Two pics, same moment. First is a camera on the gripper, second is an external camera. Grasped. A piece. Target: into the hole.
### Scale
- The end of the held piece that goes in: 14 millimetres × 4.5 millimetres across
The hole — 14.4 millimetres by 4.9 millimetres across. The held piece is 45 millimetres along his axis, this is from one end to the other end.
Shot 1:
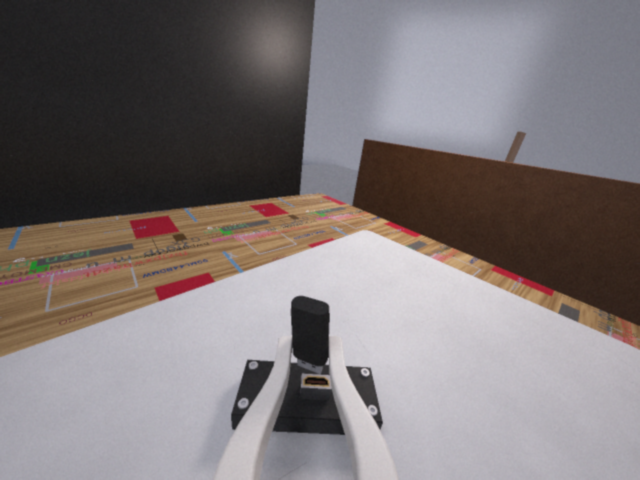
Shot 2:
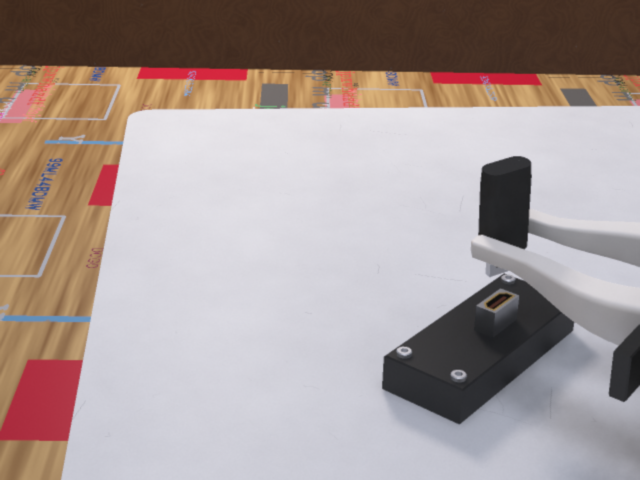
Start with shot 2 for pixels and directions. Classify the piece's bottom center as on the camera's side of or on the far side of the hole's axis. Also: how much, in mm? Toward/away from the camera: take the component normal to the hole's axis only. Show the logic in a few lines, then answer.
Shot 2: bottom at [501, 269], hole at [497, 300]
Shot 1: bottom at [310, 366], hole at [316, 381]
Let g be the gap along the axis, d the offset away from shot 2's camera, and s the offset to the right in shot 2
s ≈ 0.1 mm
In shot 2 it looks 11.7 mm out along the axis: 0.87 g + 0.49 d = 11.7
In shot 1 it looks -4.7 mm across the axis (right is positive): 0.79 d + 0.61 s = -4.7
Solving: g = 16.8 mm, d = -6.0 mm
So: Camera's side, 6.0 mm
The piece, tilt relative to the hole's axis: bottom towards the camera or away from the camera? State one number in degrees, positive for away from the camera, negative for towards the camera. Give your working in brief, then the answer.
Bottom at [501, 269]
30 mm back along its center line: [504, 200]
If it were straight, that would be at [509, 197]
The difference has a component of 3.0 px towards the camera
At about 1.13 px/mm, that's 3.0 / 1.13 = 2.7 mm
Its rear end leans asin(2.7 / 30) = 5° that way, so its bottom points away from the camera
So: 5
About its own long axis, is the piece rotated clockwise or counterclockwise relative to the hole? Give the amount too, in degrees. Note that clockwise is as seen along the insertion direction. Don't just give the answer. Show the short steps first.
Across its bottom, its midline runs from [486, 275] to [516, 264]
Matched to the hole, that would run from [491, 278] to [511, 261]
So it's rolled about 23° clockwise
So: Clockwise, 23 degrees
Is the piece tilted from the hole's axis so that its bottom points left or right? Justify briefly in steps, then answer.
Bottom at [501, 269]
30 mm back along its center line: [504, 200]
If it were straight, that would be at [509, 197]
The difference has a component of 3.9 px left
At about 2.77 px/mm, that's 3.9 / 2.77 = 1.4 mm
Its rear end leans asin(1.4 / 30) = 3° that way, so its bottom points right
So: Right
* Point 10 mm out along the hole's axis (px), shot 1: [318, 370]
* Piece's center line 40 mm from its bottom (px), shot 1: [310, 311]
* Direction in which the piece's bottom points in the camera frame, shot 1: [-0.01, 0.90, 0.44]
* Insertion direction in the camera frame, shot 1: [-0.11, 0.89, 0.43]
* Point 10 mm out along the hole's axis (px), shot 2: [500, 278]
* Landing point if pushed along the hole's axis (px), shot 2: [497, 308]
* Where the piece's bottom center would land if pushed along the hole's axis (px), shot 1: [307, 385]
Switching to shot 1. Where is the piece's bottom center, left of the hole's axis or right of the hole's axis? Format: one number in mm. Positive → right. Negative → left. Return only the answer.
-4.8
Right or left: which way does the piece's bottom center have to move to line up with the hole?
Right
